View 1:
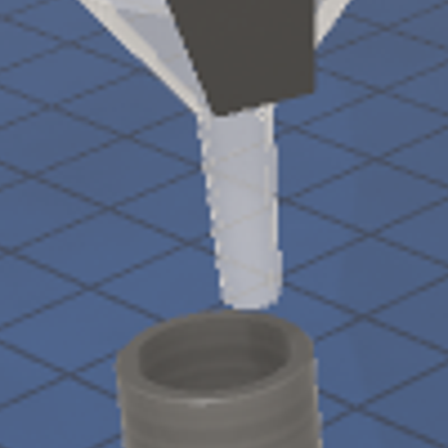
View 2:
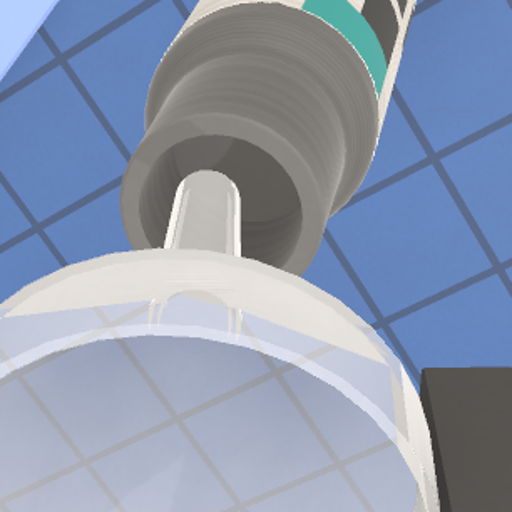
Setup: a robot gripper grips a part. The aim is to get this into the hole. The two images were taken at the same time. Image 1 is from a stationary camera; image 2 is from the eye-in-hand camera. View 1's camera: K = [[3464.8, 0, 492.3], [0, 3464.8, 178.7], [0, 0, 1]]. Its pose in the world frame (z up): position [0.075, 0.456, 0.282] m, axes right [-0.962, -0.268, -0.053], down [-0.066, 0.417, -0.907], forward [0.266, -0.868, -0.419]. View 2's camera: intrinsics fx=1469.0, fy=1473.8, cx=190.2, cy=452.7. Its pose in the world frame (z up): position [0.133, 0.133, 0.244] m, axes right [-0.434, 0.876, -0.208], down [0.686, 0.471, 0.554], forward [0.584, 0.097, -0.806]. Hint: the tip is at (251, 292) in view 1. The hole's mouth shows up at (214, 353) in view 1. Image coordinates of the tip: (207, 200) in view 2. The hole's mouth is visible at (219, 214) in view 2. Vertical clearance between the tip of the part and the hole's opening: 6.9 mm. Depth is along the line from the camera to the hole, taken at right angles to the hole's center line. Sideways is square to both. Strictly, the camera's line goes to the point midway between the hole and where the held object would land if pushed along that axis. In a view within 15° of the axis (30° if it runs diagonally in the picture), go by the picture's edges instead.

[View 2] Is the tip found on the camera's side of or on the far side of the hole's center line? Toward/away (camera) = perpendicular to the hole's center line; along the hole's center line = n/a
camera's side
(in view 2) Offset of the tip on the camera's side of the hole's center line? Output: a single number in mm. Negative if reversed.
4.4
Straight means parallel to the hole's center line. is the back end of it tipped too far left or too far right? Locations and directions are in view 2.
right
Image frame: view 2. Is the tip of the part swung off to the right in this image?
No.
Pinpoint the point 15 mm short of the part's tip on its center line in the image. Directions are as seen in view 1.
(241, 178)
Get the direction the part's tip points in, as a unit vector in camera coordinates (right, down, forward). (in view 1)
[0.03, 0.83, 0.55]
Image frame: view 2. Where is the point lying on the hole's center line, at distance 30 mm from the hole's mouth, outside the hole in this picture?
(154, 357)
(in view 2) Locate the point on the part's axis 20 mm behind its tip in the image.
(197, 298)
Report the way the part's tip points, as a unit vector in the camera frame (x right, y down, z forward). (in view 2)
[0.06, -0.57, 0.82]
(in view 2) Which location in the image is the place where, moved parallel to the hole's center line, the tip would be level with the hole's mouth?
(220, 172)
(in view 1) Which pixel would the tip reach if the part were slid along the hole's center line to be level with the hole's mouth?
(256, 348)
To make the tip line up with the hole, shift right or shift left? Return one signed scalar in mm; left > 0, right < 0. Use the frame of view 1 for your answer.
4.7
